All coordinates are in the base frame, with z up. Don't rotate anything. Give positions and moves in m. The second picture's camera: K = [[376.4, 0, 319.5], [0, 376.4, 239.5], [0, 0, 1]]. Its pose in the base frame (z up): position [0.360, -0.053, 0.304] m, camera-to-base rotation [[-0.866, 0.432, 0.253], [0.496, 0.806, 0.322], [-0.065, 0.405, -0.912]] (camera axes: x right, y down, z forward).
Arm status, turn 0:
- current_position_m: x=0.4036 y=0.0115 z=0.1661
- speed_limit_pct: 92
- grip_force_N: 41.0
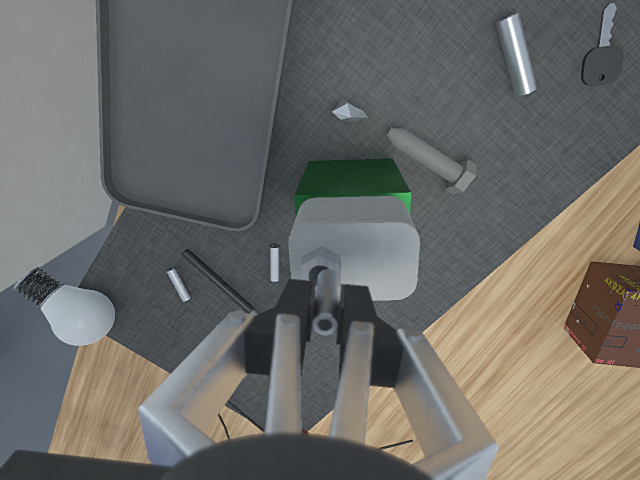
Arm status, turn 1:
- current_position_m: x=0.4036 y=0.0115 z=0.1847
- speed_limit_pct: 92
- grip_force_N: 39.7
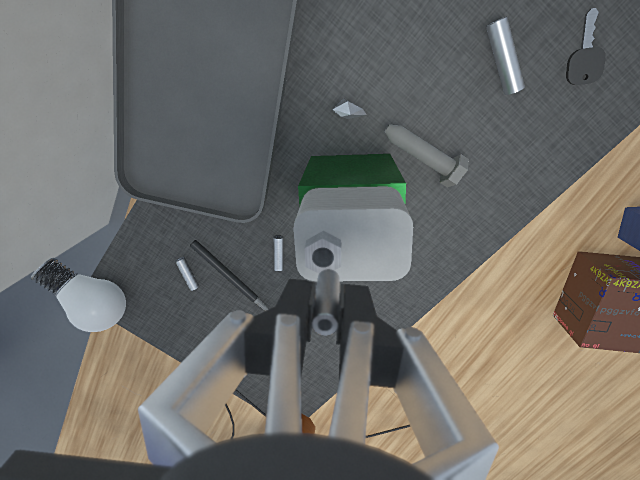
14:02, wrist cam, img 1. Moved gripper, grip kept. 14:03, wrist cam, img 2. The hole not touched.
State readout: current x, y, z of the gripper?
x=0.4036 y=0.0115 z=0.1847
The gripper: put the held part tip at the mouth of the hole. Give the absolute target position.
x=0.4096 y=0.0137 z=0.1555
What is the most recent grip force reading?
39.7 N
